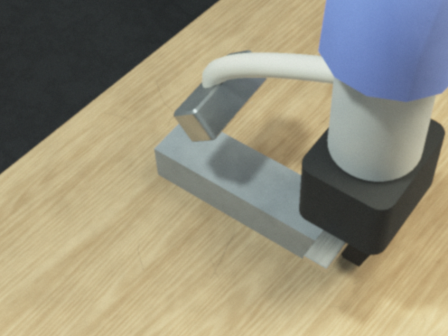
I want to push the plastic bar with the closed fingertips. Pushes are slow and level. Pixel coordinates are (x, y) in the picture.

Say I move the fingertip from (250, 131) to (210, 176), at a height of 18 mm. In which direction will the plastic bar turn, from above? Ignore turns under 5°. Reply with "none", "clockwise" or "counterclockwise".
counterclockwise
